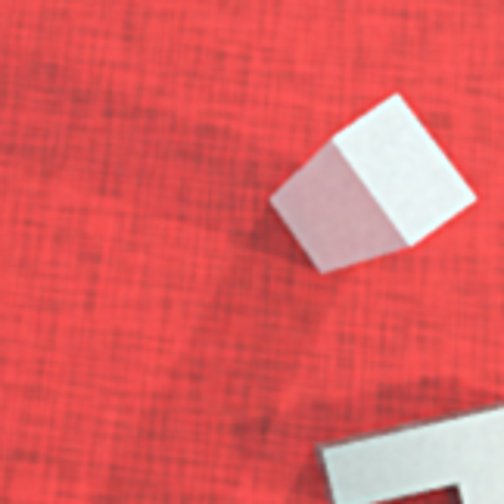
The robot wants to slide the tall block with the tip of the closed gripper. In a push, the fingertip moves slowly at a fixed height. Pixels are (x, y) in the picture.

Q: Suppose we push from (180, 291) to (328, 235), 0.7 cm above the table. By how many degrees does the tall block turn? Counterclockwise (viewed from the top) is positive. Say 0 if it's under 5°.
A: 40
